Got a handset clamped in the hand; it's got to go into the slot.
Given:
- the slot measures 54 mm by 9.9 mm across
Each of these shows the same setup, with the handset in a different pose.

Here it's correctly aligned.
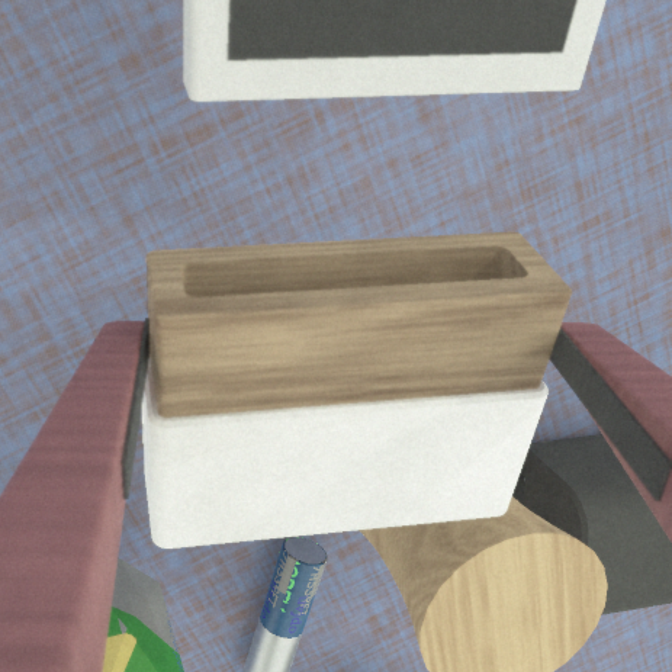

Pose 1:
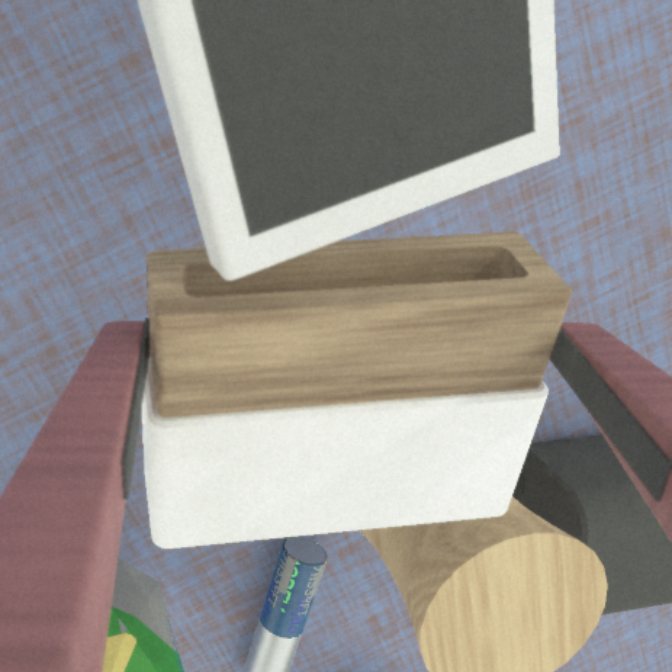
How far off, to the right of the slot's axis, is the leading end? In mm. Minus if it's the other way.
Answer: 3.1

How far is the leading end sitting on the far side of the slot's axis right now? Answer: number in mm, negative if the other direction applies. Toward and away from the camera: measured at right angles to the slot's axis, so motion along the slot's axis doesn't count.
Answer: -1.4

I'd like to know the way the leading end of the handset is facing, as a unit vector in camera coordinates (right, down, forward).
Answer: [0.25, 0.84, 0.49]

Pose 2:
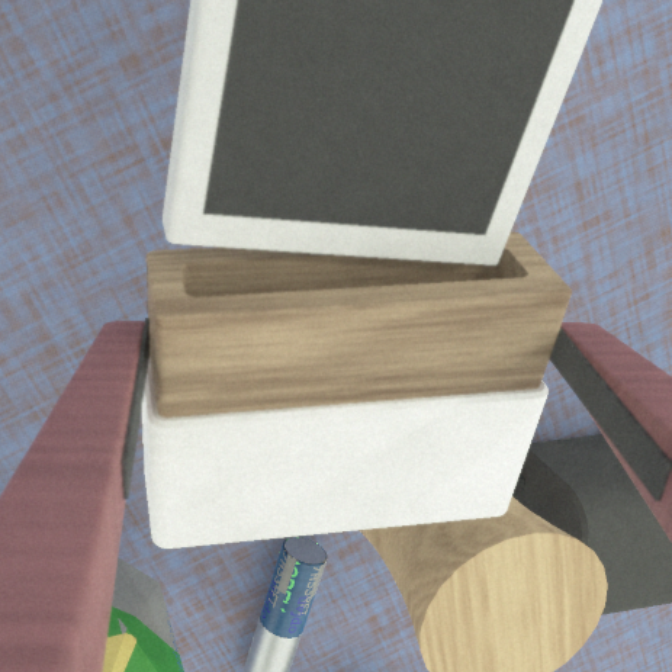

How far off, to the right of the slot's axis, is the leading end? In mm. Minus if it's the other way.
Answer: -3.9

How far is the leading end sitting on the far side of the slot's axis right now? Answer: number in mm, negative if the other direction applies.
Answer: 1.7

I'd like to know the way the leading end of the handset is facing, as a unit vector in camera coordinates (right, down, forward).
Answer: [-0.15, 0.81, 0.56]

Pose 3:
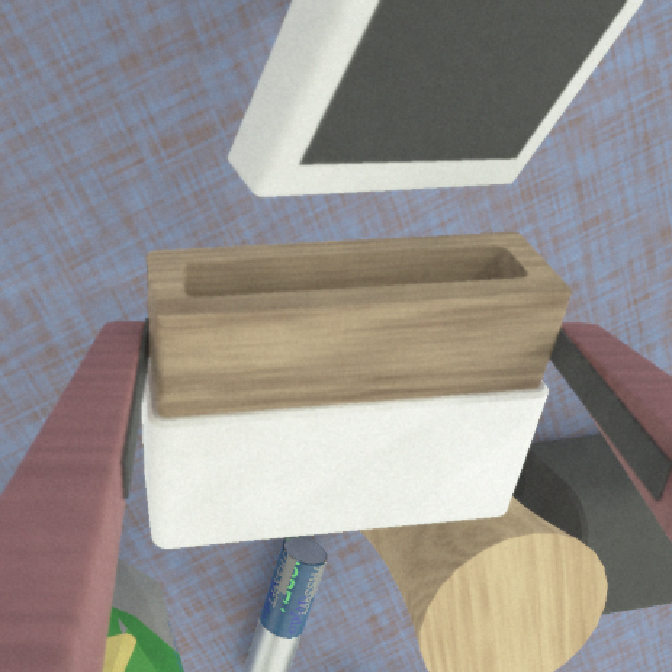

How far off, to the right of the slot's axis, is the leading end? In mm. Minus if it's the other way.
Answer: 2.1

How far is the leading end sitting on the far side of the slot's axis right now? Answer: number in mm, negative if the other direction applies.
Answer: 4.9

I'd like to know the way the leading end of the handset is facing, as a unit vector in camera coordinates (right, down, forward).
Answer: [-0.32, 0.66, 0.68]

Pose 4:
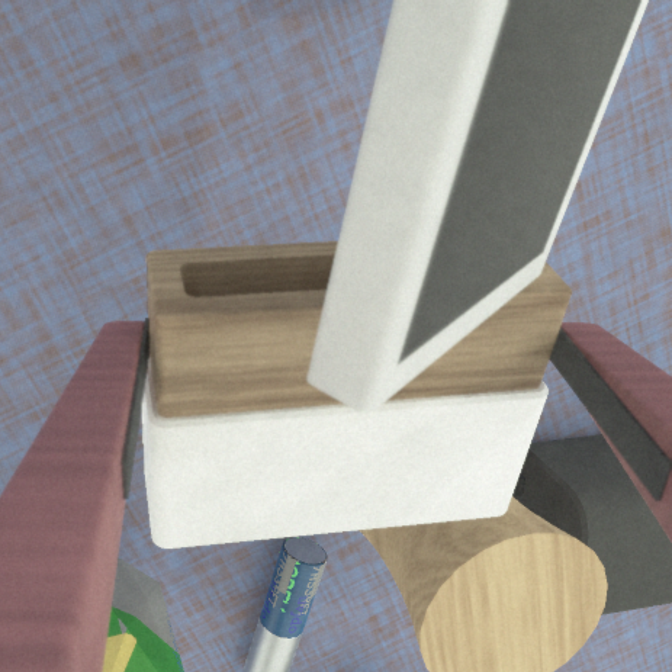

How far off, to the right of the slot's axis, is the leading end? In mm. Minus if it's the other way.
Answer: 13.2

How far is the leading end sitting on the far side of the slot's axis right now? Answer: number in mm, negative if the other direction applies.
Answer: -13.8

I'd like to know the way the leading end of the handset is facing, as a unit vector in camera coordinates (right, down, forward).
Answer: [-0.11, 0.82, 0.56]

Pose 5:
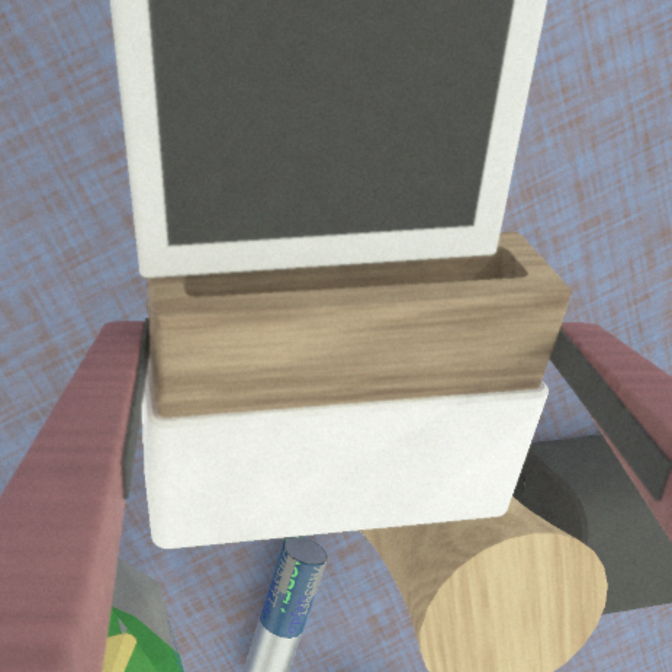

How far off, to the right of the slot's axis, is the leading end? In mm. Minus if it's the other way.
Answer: -6.3

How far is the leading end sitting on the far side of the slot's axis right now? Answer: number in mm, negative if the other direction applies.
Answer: -2.4

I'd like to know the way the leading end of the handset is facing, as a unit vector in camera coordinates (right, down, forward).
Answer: [0.04, 0.79, 0.61]

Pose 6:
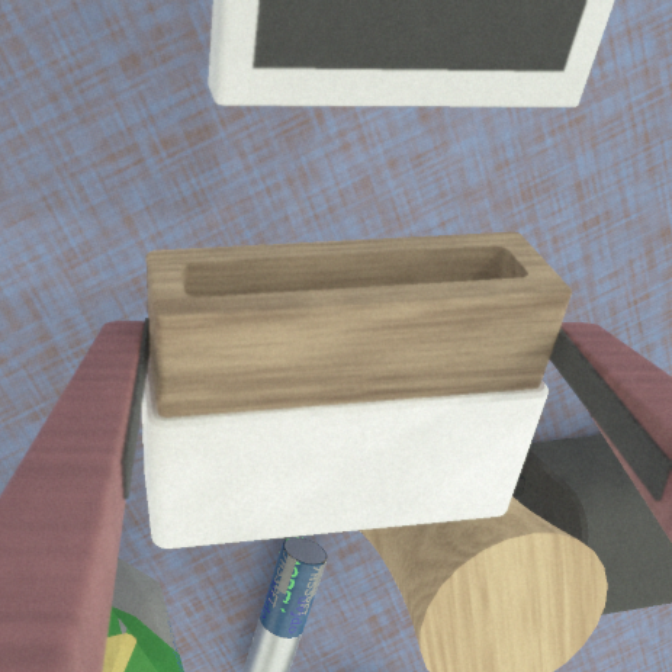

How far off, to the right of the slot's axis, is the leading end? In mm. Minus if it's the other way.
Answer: 1.9

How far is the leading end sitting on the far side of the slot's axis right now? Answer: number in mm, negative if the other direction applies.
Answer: 6.7

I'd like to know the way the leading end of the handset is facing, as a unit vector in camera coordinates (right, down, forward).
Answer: [-0.06, 0.79, 0.61]

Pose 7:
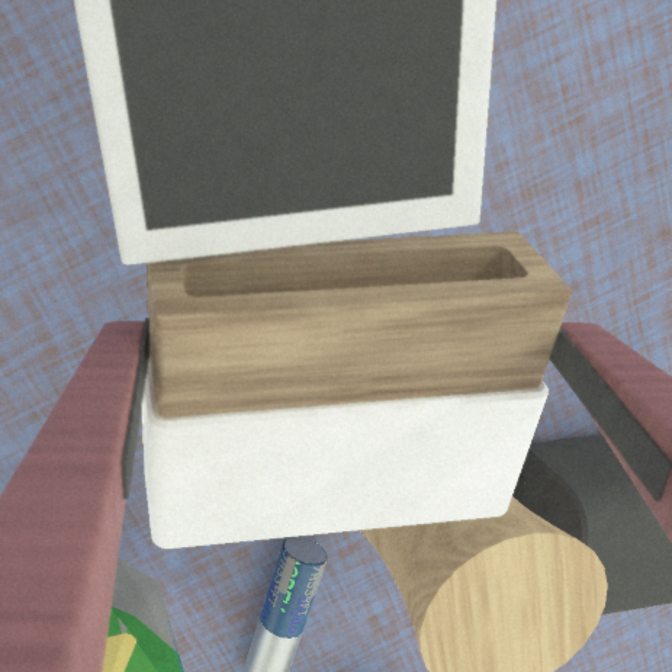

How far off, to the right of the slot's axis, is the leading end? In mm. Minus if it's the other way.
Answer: -9.4

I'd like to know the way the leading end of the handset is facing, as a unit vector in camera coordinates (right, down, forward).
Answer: [0.11, 0.84, 0.53]
